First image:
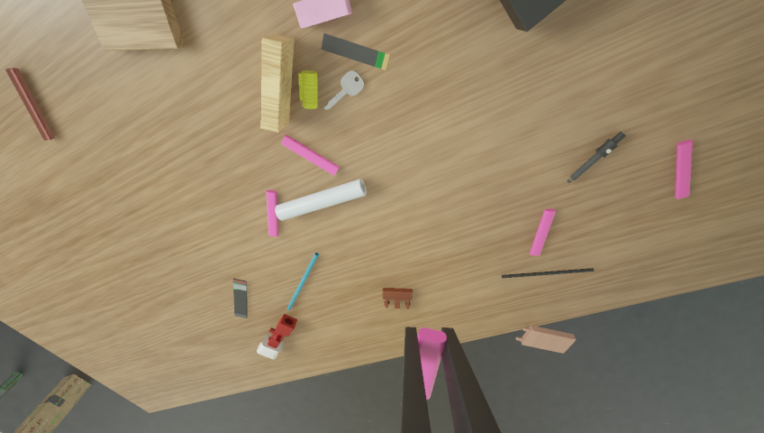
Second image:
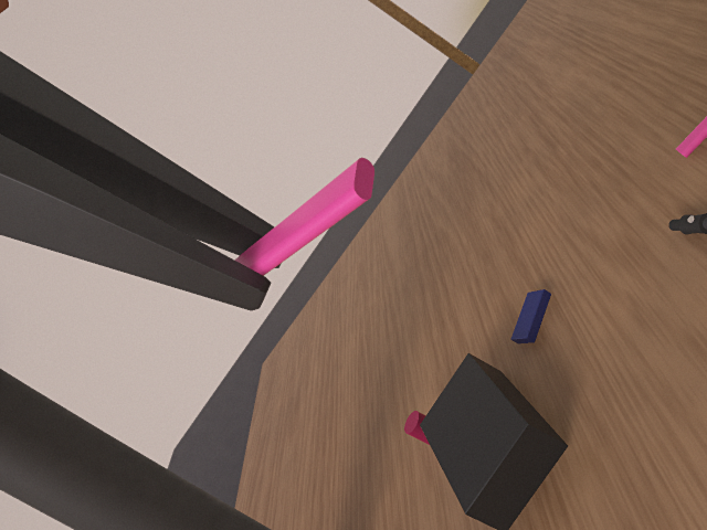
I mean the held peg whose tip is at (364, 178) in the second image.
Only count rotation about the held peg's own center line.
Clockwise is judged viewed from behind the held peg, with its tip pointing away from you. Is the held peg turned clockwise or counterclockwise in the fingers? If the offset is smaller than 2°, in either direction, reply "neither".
clockwise
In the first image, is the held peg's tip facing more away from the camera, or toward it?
away
